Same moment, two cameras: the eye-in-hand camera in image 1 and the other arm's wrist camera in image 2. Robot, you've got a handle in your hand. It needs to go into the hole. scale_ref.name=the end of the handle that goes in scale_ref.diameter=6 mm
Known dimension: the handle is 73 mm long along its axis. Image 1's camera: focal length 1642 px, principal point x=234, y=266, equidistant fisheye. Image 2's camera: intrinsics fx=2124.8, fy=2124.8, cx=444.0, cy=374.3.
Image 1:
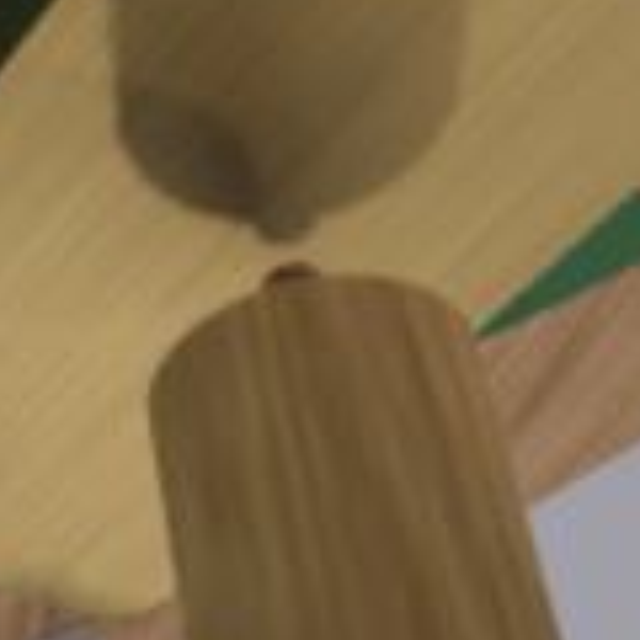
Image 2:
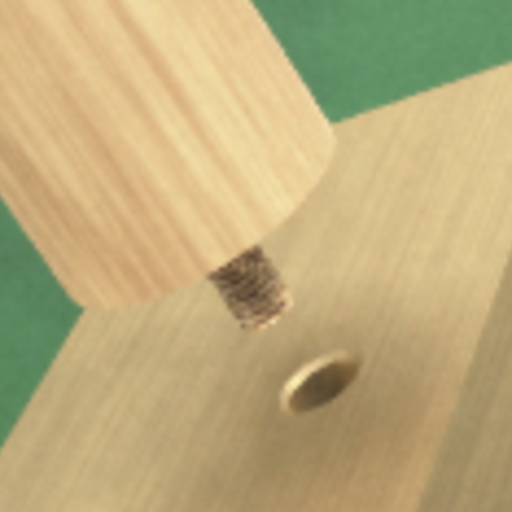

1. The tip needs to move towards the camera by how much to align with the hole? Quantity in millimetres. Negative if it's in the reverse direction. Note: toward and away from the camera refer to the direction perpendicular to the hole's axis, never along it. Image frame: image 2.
11.6
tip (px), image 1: x=291, y=282
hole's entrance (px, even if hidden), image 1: x=284, y=336
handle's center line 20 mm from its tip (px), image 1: x=330, y=456
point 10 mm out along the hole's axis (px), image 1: x=301, y=416
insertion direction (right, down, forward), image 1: [-0.14, -0.72, 0.68]
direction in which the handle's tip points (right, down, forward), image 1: [-0.14, -0.72, 0.68]
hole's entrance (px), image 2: x=320, y=381
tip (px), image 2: x=268, y=313
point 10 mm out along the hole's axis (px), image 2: x=266, y=299
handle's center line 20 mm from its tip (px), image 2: x=160, y=149
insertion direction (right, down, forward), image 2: [0.46, 0.75, 0.48]
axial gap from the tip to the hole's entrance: 3.5 mm
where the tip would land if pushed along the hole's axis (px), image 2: x=286, y=340
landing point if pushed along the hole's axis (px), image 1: x=285, y=255
